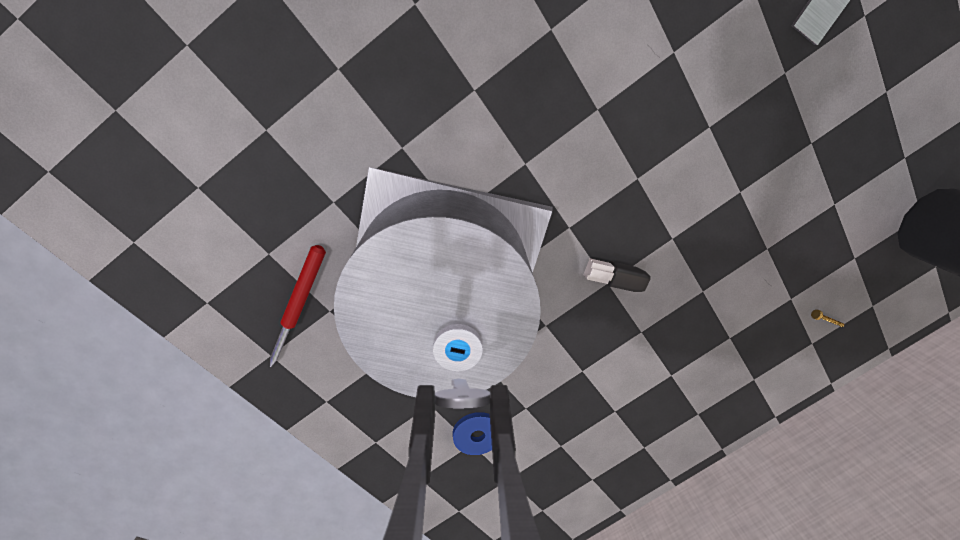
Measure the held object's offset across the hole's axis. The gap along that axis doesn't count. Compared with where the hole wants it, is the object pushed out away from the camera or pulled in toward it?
Pulled in

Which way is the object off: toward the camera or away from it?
Toward the camera, 1 mm.

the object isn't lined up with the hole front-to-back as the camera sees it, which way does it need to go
back, away from the camera

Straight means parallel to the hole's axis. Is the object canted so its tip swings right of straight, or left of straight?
Left

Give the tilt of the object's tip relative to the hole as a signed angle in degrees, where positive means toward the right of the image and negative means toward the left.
-3°

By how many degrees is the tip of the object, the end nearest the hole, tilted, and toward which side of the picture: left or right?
3° to the left

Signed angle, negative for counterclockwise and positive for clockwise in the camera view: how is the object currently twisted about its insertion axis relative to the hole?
-13°

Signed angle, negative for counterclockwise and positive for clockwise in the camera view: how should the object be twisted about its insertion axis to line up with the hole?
13°

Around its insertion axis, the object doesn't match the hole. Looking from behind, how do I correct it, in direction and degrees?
Clockwise by 13°

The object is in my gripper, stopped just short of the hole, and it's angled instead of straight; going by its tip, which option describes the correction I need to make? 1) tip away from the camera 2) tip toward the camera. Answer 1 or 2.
2
